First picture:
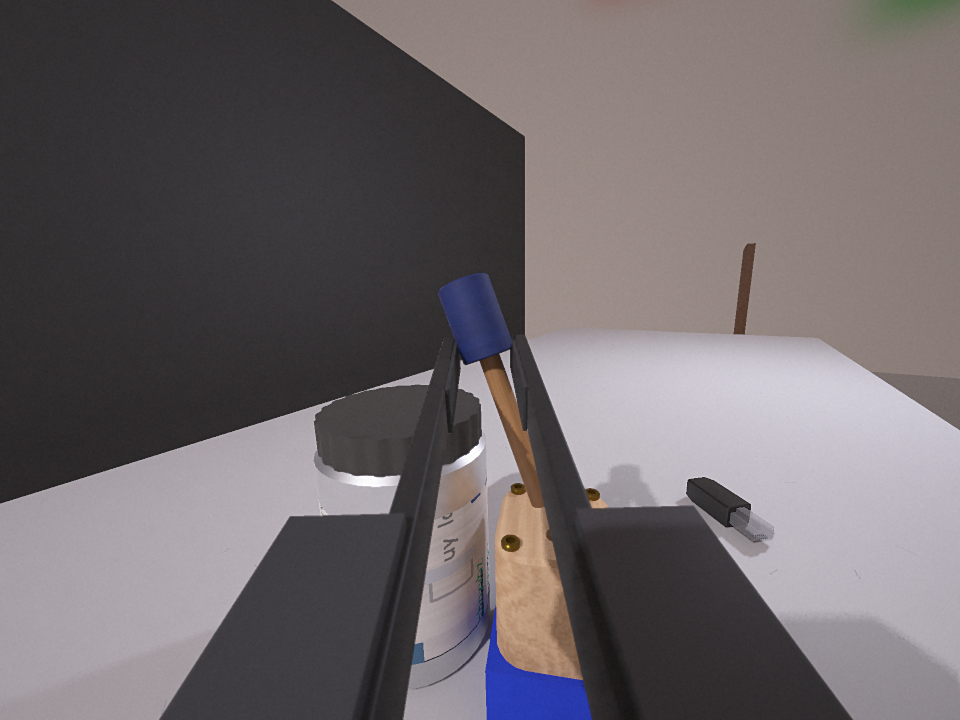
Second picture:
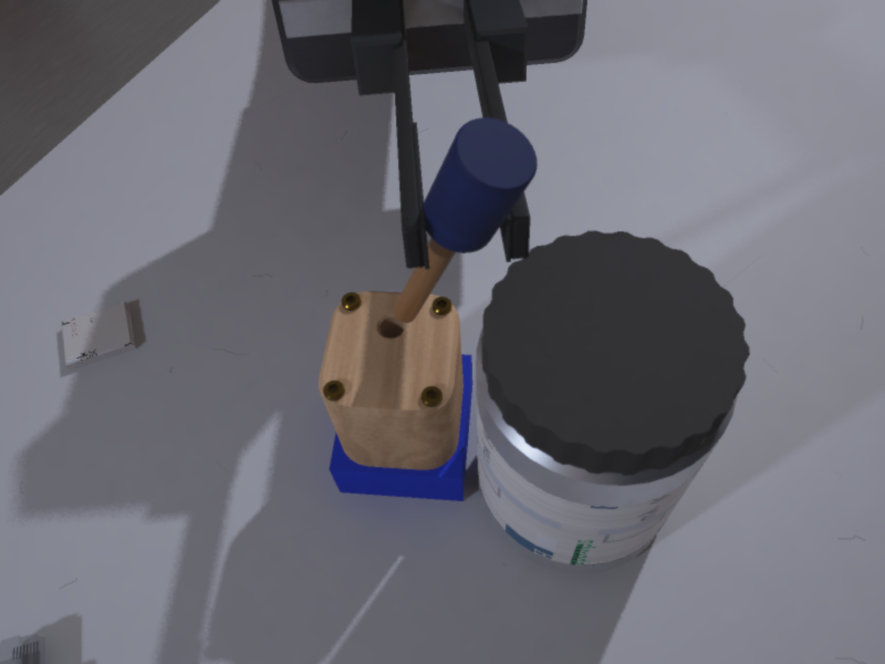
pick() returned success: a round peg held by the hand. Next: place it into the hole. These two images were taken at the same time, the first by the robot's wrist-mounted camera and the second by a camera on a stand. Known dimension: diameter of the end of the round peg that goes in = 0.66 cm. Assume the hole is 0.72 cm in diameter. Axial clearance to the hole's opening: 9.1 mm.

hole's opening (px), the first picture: [557, 533]
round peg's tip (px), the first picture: [542, 503]
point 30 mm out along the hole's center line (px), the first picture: [559, 443]
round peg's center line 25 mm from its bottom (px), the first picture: [515, 428]
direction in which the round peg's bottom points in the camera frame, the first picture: [0.34, 0.94, 0.02]
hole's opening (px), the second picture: [391, 326]
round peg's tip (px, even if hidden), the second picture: [404, 312]
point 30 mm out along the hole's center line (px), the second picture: [378, 261]
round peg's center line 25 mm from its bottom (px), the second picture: [428, 270]
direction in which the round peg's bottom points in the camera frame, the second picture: [-0.29, 0.38, 0.88]
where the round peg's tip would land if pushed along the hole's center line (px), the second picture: [407, 330]
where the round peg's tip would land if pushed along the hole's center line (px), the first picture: [541, 529]

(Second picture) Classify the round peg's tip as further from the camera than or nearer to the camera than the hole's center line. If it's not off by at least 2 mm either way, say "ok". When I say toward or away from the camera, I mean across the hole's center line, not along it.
nearer

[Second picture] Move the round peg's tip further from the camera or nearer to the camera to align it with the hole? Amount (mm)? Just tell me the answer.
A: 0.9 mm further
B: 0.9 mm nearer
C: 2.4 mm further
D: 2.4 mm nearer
C

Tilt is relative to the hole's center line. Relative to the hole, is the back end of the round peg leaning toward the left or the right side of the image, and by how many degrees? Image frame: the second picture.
Toward the right side, 17 degrees

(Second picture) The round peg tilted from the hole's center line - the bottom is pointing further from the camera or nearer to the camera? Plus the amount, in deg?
12° further

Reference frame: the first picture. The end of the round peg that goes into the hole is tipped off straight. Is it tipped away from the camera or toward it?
toward
